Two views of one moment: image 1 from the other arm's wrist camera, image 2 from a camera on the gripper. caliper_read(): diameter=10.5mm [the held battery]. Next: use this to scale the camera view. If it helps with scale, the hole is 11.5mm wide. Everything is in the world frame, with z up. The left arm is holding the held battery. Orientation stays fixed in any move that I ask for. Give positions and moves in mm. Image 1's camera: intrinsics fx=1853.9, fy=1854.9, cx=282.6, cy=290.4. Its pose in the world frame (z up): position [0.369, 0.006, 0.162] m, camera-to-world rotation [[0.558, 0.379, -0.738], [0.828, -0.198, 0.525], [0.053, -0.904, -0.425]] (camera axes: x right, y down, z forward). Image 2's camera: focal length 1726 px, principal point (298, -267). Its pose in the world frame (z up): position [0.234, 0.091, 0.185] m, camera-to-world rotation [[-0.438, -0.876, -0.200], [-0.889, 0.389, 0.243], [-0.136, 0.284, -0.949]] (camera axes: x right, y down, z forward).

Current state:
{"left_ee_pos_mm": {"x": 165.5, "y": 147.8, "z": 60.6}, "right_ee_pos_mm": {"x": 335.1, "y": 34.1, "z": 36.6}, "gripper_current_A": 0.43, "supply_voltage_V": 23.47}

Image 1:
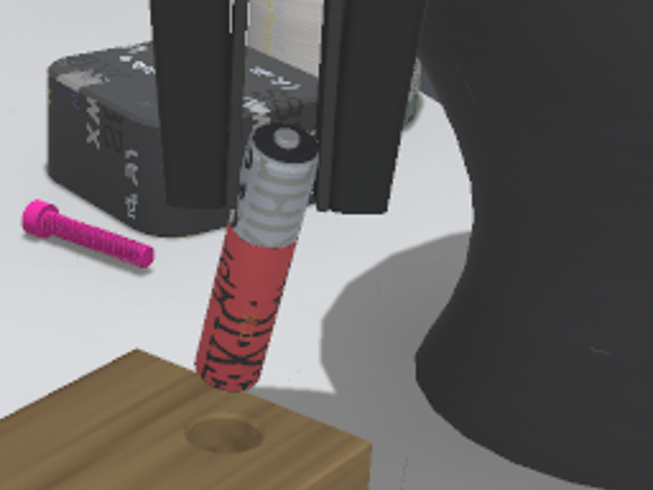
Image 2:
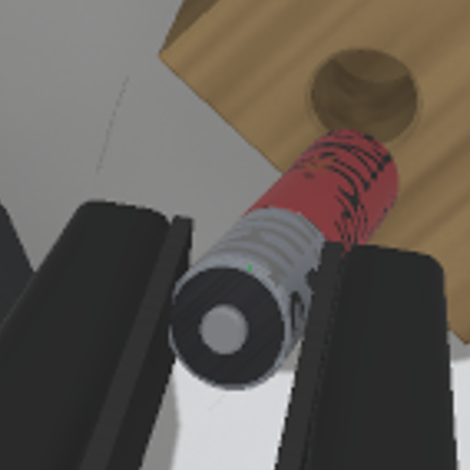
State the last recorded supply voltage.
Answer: 23.47 V
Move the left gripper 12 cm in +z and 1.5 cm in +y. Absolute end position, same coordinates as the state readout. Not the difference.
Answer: {"x": 165.5, "y": 162.8, "z": 180.6}
